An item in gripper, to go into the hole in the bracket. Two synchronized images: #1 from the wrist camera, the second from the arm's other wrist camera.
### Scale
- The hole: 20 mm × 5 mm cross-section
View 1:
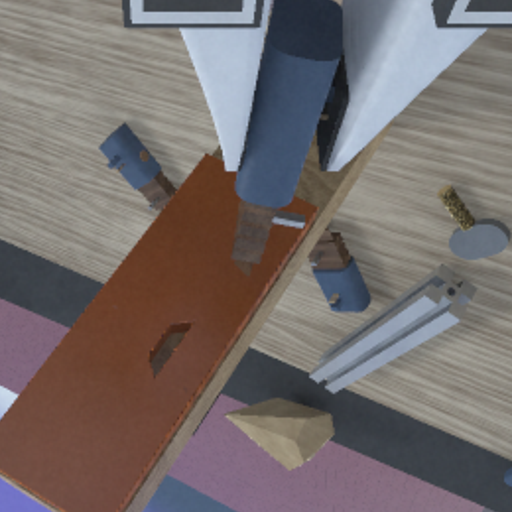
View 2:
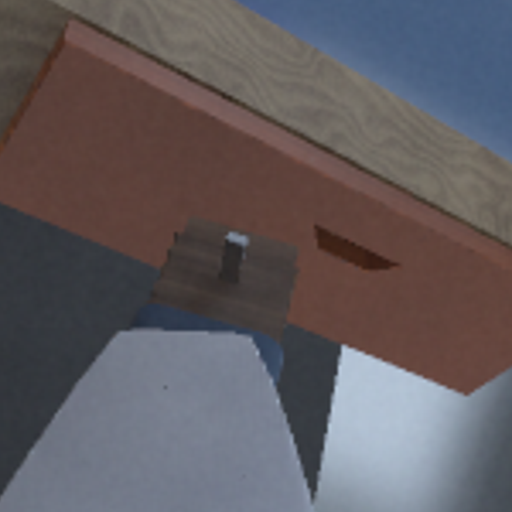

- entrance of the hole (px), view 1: (167, 344)
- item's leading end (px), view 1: (244, 251)
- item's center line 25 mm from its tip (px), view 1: (268, 164)
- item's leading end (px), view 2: (243, 239)
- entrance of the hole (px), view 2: (350, 253)
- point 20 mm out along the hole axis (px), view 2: (351, 340)
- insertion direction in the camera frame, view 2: [0.00, -0.81, 0.59]
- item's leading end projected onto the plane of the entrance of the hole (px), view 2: (248, 172)
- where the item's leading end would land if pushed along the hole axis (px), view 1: (237, 284)
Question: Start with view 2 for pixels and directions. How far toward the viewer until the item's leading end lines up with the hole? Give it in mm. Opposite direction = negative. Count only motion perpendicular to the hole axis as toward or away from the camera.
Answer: -19.9
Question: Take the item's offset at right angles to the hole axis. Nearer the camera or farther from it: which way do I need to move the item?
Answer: Farther from it.
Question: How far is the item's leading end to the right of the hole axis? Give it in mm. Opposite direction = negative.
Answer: -18.5
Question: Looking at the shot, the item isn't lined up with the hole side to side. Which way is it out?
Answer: Left
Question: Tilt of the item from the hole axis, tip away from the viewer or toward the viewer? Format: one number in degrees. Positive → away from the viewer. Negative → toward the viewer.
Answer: 6
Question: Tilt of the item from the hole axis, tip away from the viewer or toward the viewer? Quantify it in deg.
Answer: 6° away
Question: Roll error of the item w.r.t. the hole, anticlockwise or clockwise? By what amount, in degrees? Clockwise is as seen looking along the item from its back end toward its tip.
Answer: 23° anticlockwise
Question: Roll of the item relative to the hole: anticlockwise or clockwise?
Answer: anticlockwise
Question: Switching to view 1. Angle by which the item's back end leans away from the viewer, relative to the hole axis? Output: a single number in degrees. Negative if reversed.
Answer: 10
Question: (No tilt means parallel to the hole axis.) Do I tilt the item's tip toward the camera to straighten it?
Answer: No.
